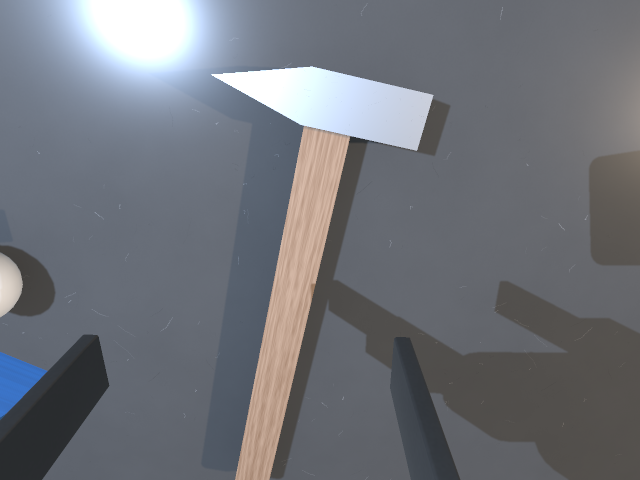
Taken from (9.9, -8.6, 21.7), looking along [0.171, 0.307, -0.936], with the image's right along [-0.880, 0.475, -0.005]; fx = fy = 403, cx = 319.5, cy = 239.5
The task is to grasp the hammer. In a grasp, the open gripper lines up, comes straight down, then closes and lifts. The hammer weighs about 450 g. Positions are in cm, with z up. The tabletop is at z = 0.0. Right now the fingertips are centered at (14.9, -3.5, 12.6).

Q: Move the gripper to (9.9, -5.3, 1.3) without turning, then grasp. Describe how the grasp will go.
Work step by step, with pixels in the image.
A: Open fingertips: (275, 151) and (431, 152)
Their height above the table: 1.3 cm
Way in: clear.
The fingers overlap it by 1.2 cm from their tips.
Width at the pads: 5.8 cm
Once gripped, the pads press on it about 10° from head-on.
Weight: about 450 g
Center of mass: (330, 142), 1.3 cm horizontally from the middle of where it's gripped
The pads can hold that.
Answer: It's held firmly, and lifts cleanly.
